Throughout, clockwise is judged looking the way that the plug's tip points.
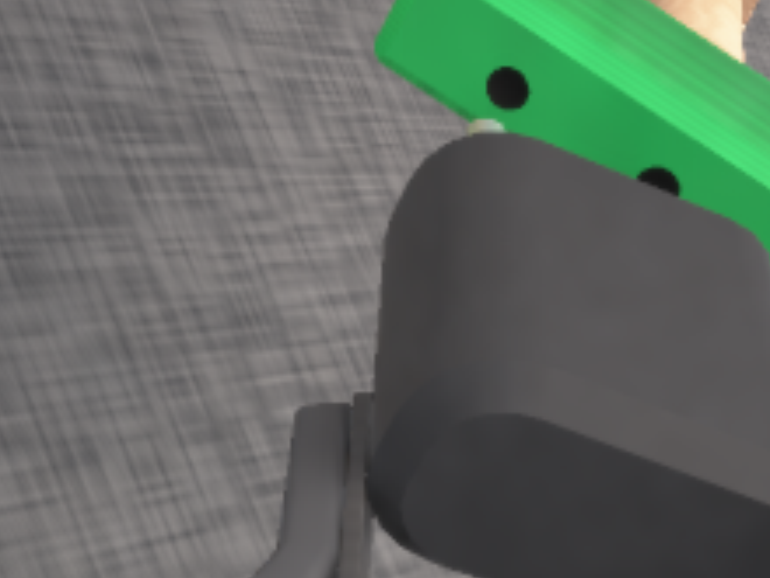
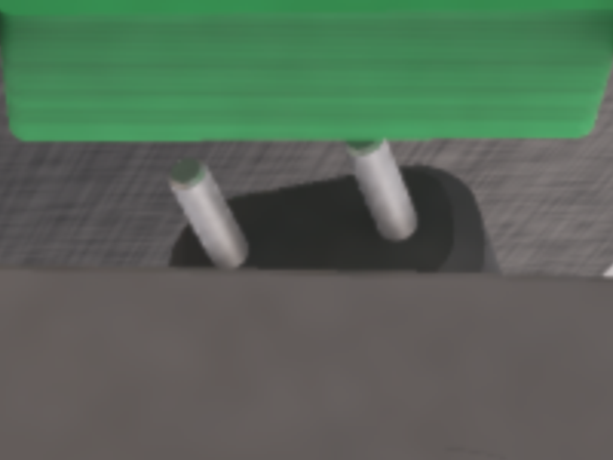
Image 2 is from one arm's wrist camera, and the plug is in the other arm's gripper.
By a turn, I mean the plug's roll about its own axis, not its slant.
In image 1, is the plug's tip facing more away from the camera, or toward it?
Away
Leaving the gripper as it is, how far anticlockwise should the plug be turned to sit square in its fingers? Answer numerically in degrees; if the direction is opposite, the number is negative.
26
